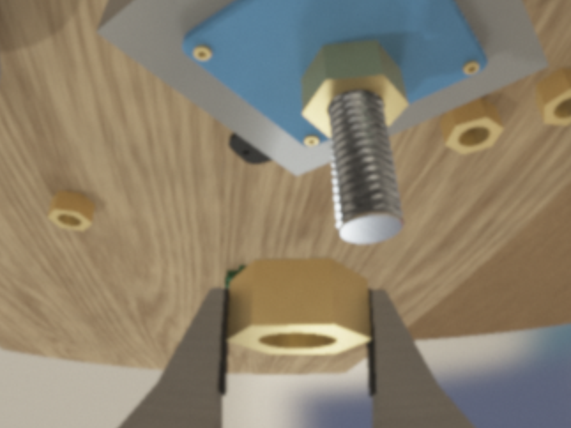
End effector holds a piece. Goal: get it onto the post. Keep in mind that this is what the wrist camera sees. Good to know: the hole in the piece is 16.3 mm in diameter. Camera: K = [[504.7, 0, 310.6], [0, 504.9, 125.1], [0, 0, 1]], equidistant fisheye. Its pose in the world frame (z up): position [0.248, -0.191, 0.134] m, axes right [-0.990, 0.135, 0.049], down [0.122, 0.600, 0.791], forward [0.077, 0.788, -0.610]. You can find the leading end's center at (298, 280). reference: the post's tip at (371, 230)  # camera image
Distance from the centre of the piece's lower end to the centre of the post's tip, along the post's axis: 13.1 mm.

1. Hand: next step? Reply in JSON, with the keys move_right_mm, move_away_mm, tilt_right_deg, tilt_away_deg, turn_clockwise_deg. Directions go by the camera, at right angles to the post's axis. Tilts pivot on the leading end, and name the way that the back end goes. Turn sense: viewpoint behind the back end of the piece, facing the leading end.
{"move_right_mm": 17.2, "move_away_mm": 5.6, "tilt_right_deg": 2, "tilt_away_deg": 0, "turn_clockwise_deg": 0}
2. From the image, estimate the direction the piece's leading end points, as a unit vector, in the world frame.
[-0.04, 0.00, -1.00]
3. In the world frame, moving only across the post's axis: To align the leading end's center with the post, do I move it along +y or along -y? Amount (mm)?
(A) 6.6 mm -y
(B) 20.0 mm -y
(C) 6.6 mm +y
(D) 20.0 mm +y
C
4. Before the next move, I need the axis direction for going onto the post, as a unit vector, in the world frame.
[0.00, 0.00, -1.00]
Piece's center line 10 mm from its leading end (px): (297, 324)
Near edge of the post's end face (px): (372, 216)
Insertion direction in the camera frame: [-0.05, -0.79, 0.61]
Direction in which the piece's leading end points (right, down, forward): [-0.01, -0.79, 0.61]
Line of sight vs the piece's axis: 70.1 deg
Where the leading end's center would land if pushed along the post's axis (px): (295, 226)
